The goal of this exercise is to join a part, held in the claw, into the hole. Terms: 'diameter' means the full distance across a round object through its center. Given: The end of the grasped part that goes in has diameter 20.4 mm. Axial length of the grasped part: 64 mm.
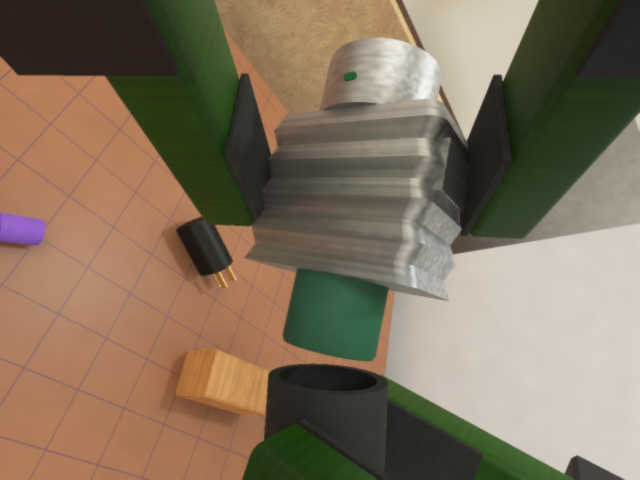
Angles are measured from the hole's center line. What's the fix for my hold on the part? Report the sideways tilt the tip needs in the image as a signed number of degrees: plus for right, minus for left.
9°

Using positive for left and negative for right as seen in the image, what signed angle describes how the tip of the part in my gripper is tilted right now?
9°

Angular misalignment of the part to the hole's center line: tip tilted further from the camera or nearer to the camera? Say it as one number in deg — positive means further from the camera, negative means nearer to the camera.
-3

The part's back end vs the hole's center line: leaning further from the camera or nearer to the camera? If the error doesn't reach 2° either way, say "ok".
further

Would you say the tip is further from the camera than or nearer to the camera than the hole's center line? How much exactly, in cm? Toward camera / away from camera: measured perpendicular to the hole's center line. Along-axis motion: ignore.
further, 0.02 cm
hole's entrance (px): (327, 377)
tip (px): (327, 349)
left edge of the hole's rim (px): (279, 373)
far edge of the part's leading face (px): (327, 344)
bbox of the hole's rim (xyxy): [278, 365, 377, 391]
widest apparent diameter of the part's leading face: 91 px
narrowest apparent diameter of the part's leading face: 11 px
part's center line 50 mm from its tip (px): (372, 130)
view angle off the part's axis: 83°
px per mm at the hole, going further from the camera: 1.2
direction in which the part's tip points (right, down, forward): [-0.21, 0.97, -0.13]
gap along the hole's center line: 0.57 cm
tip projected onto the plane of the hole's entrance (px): (326, 376)
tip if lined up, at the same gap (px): (329, 349)
